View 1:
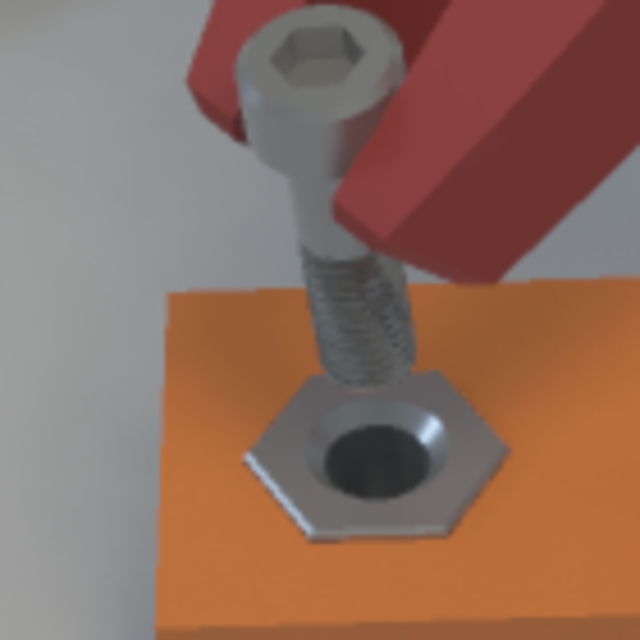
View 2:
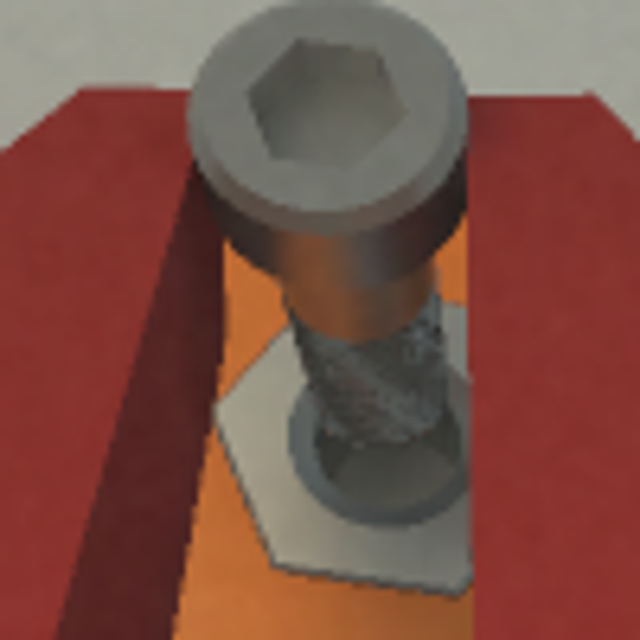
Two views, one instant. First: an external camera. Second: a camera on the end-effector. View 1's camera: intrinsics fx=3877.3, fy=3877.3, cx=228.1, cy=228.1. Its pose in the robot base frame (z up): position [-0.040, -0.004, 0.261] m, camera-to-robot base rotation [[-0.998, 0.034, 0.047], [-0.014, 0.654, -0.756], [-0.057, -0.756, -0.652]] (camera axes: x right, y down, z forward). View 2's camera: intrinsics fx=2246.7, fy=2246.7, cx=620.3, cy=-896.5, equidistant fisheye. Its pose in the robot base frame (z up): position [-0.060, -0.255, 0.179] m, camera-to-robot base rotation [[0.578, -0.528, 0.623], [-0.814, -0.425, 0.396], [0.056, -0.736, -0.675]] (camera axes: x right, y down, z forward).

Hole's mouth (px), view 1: [376, 448]
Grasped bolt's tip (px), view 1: [368, 357]
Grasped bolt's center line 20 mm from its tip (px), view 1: [339, 186]
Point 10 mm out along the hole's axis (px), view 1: [372, 358]
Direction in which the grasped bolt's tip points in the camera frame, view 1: [0.14, 0.68, 0.72]
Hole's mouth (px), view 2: [386, 435]
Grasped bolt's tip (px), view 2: [380, 388]
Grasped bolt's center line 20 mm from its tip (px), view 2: [350, 238]
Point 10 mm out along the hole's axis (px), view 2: [380, 396]
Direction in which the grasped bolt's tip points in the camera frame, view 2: [-0.01, 0.82, 0.58]
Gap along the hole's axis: 10 mm
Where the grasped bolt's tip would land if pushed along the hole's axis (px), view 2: [386, 429]
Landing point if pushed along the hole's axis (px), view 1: [373, 451]
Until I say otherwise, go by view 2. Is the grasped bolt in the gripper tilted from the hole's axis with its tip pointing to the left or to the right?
Right
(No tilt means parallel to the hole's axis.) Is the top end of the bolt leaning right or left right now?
Left
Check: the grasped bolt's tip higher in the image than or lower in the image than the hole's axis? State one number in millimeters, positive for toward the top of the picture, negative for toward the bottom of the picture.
0
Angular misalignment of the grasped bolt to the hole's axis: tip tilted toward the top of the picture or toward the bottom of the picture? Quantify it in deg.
7 deg down
